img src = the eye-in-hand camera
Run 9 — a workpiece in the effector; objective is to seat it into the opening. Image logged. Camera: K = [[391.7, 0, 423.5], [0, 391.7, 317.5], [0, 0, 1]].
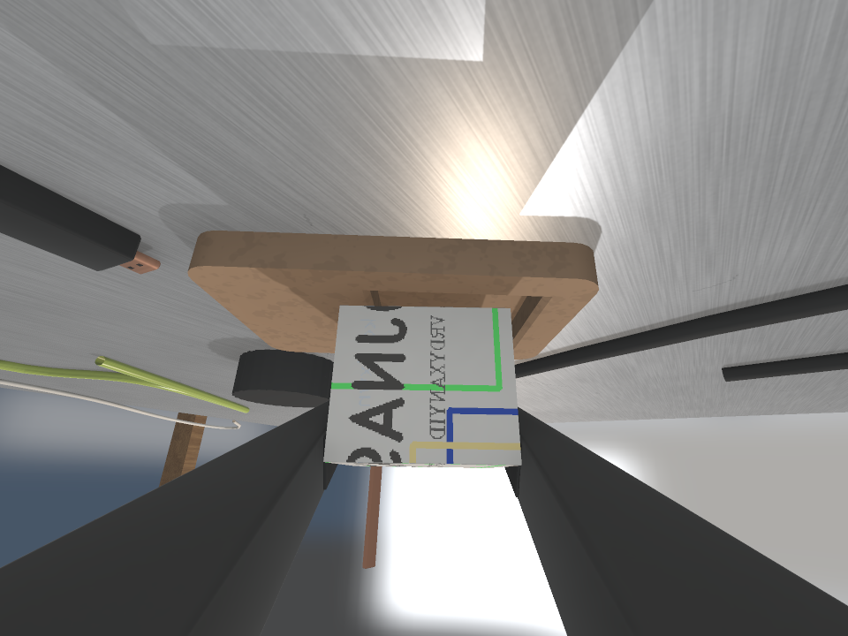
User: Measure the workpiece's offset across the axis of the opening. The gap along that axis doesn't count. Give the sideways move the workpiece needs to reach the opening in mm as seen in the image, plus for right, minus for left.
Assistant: +7 mm
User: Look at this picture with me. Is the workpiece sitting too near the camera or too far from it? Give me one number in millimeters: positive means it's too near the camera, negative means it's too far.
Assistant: +3 mm
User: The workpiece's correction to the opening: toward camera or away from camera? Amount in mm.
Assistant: Away from camera, 3 mm.
